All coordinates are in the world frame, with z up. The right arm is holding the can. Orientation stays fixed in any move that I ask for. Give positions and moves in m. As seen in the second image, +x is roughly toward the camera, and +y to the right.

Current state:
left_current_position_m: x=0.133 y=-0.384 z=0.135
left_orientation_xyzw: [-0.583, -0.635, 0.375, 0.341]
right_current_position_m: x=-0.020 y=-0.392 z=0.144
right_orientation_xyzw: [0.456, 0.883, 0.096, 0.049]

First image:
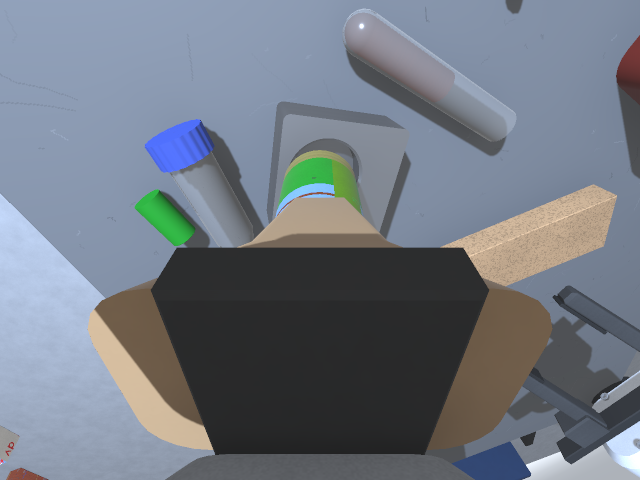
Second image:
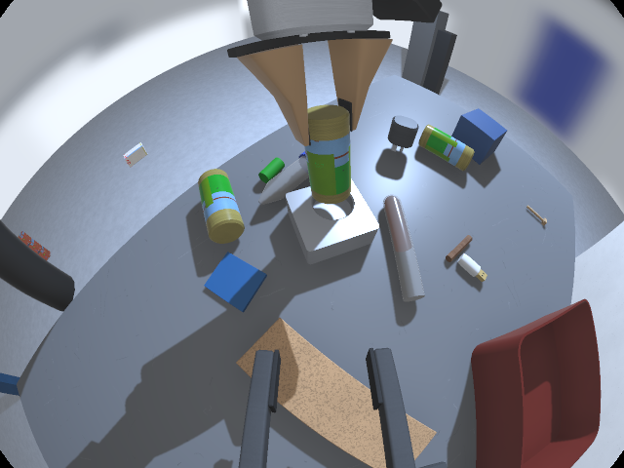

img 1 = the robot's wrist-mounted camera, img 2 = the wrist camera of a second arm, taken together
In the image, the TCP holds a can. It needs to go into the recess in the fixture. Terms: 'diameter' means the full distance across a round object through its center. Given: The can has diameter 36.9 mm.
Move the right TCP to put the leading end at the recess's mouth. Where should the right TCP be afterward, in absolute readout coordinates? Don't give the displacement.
x=-0.016 y=-0.389 z=0.135
